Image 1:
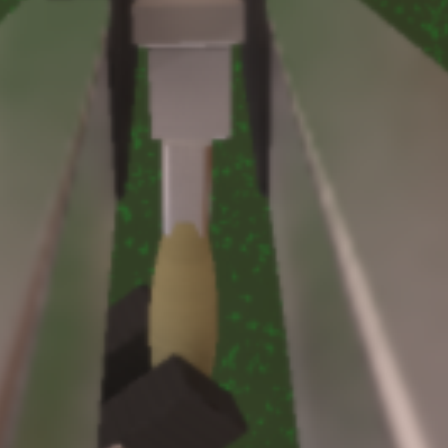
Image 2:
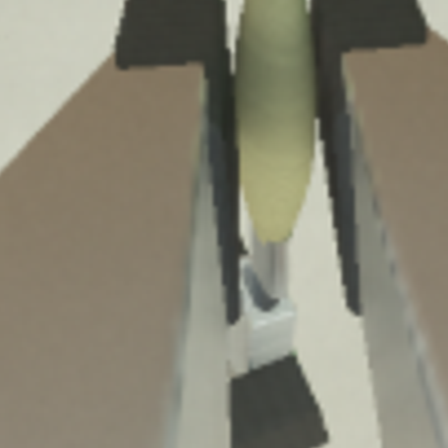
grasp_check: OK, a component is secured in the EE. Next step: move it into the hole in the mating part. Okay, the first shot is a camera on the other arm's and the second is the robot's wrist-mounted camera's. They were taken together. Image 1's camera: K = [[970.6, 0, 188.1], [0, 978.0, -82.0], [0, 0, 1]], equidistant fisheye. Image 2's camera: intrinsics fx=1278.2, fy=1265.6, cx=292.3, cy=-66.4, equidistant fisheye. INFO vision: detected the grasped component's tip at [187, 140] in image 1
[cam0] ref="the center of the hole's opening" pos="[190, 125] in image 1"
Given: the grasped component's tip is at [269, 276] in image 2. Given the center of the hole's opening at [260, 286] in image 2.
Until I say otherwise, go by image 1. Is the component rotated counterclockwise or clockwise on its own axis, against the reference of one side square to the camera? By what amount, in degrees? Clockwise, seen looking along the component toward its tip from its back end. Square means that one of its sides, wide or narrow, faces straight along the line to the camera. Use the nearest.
counterclockwise, 4°

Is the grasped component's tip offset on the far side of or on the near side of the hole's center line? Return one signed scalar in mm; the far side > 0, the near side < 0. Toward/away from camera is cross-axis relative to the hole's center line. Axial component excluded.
+0.9

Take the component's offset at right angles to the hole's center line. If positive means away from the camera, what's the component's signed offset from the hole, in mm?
+0.9 mm

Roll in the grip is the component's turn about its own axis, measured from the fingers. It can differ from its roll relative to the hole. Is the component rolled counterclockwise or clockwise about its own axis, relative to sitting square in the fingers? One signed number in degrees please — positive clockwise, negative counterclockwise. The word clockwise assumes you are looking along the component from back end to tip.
-23

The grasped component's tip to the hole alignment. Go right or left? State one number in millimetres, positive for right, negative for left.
+0.5

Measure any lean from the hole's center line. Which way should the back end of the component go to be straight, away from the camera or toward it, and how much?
Away from the camera, 3 degrees.

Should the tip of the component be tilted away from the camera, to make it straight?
No
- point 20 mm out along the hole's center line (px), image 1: [193, 230]
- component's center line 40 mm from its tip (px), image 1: [183, 334]
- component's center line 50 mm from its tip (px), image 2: [275, 61]
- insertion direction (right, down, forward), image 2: [-0.06, 0.67, 0.74]
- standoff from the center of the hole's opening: 3.3 mm
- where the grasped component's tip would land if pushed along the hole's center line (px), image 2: [268, 287]
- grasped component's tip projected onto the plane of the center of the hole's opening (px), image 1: [187, 121]
